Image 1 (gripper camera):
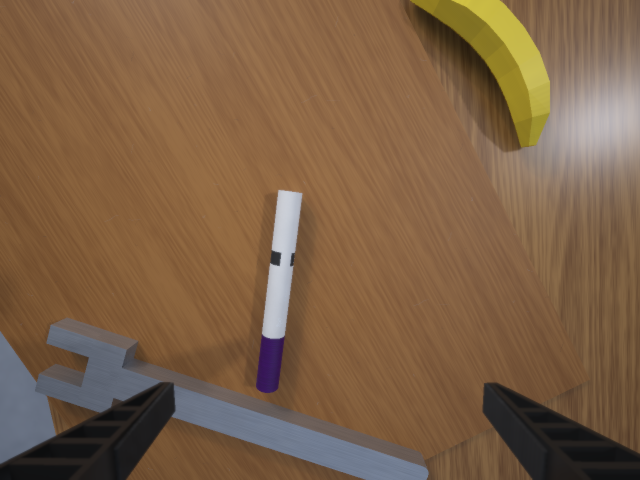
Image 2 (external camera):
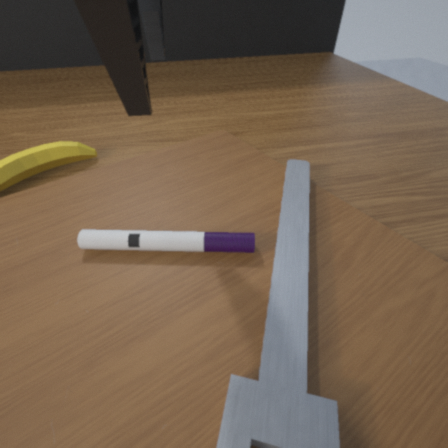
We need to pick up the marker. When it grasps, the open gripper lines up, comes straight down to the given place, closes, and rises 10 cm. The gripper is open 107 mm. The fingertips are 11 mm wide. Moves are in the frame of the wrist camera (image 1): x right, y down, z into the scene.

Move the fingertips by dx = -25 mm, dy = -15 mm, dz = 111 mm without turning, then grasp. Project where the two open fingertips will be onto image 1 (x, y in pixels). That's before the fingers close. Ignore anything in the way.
[212, 297] and [365, 296]

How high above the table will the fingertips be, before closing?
7 mm

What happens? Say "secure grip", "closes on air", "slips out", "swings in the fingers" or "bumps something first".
secure grip

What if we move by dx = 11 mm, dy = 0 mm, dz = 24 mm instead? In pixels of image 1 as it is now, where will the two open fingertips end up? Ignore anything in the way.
[226, 368] and [479, 368]

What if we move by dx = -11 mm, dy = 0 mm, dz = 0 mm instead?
[145, 396] and [452, 397]
